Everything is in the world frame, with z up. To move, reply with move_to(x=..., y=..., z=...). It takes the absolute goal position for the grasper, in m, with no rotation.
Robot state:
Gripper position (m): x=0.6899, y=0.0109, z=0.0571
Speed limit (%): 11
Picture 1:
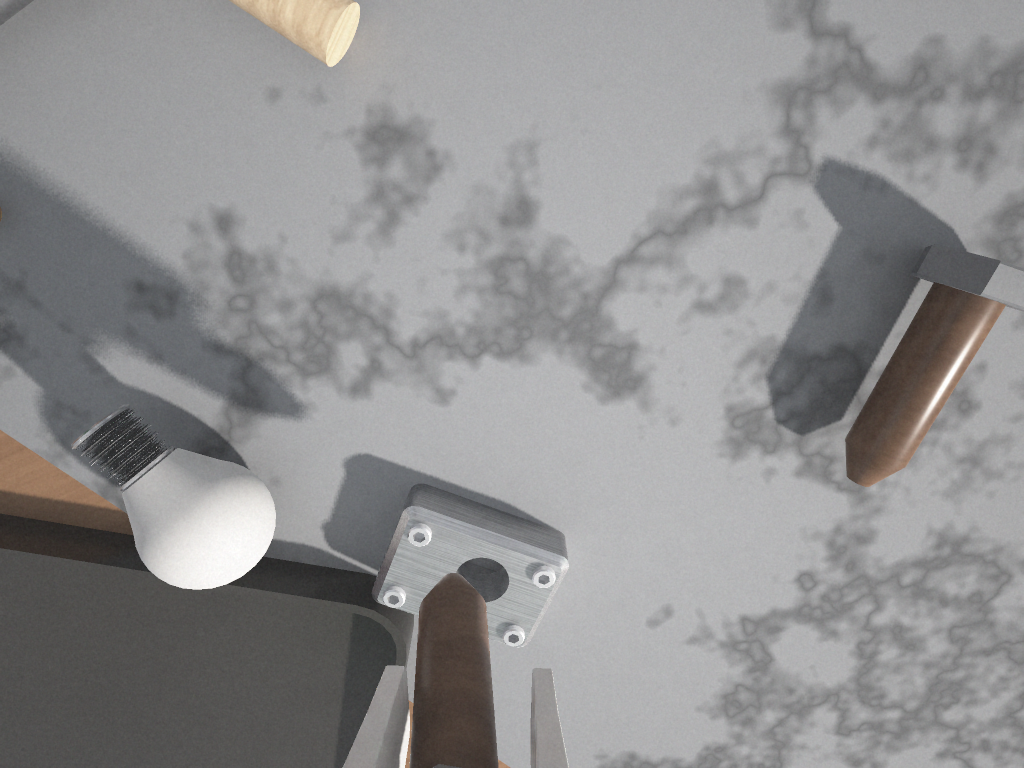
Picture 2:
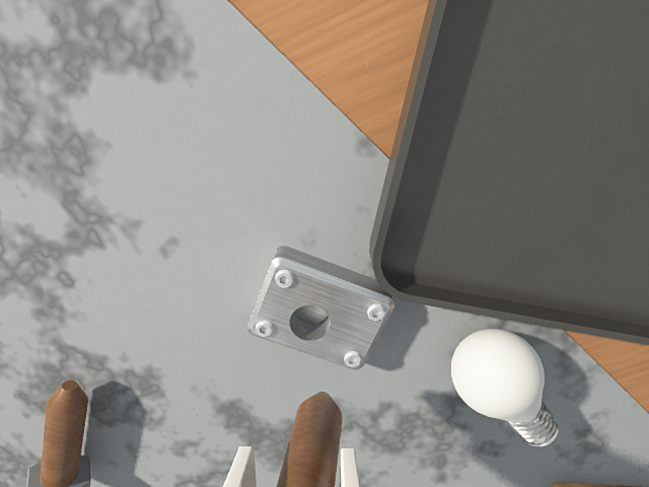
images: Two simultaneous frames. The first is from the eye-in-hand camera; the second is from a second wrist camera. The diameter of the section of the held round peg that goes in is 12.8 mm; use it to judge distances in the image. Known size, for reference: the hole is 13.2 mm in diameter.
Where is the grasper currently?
x=0.6899, y=0.0109, z=0.0571

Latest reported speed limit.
11%

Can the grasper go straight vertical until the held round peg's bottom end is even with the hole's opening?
move_to(x=0.6899, y=0.0109, z=0.0385)
